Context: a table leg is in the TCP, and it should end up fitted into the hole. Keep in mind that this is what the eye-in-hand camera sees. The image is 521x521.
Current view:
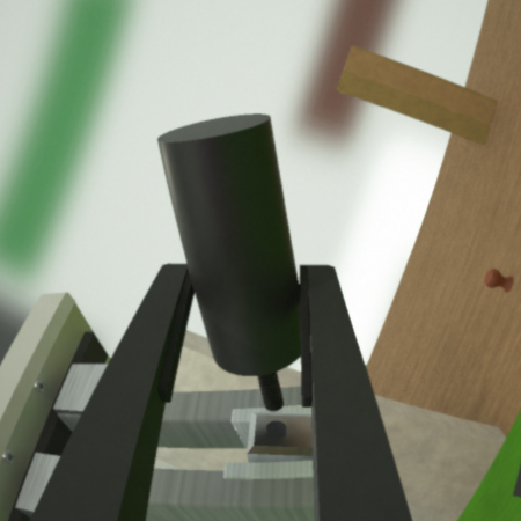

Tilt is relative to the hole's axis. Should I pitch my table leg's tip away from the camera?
Yes.

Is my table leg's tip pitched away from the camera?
No.

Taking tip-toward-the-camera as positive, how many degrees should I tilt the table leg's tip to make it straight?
-13 degrees

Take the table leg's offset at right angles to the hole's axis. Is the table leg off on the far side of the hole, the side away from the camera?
Yes

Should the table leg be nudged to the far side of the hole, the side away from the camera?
No

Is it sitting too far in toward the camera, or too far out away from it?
Too far out away from it

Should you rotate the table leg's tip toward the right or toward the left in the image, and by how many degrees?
Toward the left, 8°

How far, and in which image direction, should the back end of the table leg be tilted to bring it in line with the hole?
8° to the right
